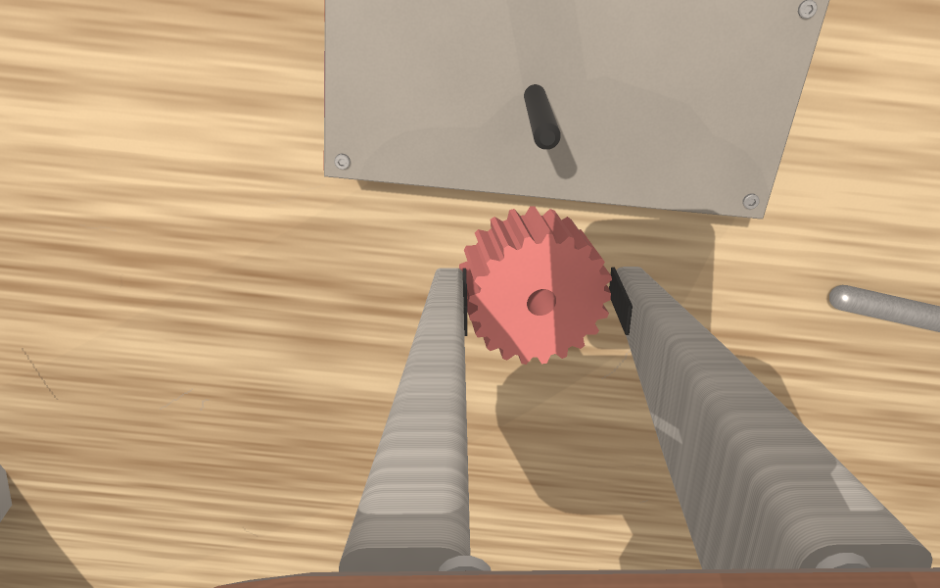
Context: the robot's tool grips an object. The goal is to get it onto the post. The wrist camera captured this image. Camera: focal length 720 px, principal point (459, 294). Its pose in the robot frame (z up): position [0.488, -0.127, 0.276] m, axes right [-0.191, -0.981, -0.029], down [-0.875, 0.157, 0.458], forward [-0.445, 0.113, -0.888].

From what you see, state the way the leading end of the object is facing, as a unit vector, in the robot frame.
[0.04, 0.16, -0.99]
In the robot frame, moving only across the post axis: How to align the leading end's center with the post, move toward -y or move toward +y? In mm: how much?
-y, 9.5 mm
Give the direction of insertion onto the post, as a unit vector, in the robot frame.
[0.00, 0.00, -1.00]
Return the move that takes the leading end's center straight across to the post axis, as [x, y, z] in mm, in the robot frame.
[28.1, -9.5, 0.0]
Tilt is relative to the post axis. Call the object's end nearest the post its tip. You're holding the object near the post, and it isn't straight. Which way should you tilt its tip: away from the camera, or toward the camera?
away
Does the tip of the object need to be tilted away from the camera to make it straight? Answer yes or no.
yes
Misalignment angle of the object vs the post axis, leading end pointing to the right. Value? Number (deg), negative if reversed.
-9
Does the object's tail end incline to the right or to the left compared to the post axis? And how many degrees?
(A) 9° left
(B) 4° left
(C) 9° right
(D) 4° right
C
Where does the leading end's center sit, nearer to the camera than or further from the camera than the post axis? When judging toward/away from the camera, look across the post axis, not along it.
Further
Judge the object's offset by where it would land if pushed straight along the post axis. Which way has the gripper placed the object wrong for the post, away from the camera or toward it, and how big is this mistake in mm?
Away from the camera, 27.8 mm.
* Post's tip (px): (547, 137)
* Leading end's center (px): (525, 270)
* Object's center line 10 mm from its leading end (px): (535, 289)
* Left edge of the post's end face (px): (540, 139)
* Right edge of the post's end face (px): (555, 136)
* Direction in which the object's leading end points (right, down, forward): [-0.13, -0.46, 0.88]
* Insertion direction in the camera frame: [0.03, -0.46, 0.89]
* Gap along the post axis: 6.7 mm
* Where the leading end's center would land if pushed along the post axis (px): (524, 258)
